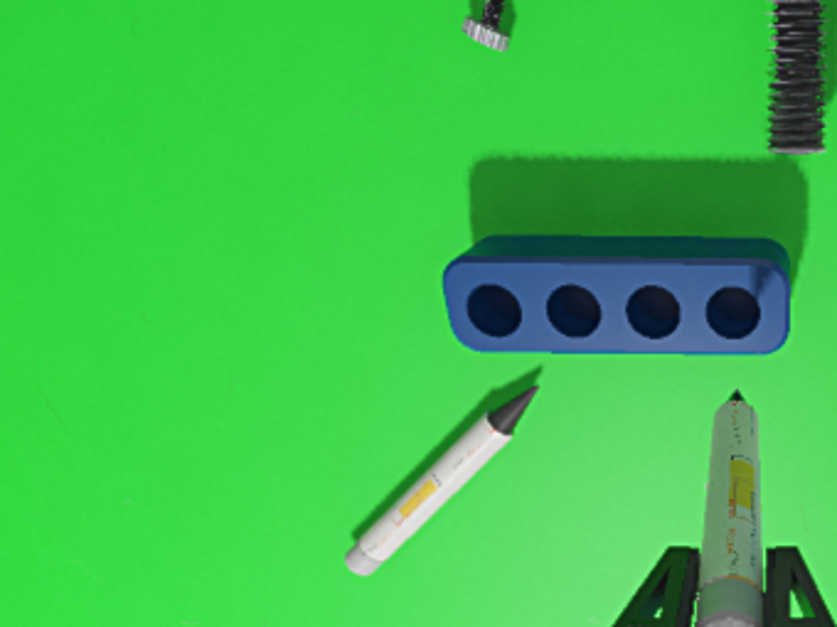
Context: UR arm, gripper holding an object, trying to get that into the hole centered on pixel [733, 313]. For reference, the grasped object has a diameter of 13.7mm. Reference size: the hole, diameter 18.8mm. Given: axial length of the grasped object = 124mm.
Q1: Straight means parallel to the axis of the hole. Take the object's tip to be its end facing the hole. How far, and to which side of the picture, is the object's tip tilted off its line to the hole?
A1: 2° to the left
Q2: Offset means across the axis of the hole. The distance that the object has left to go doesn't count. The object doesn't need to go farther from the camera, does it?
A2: No, it doesn't.
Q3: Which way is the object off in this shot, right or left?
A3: It's off to the right.
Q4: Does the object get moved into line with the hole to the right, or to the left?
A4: left
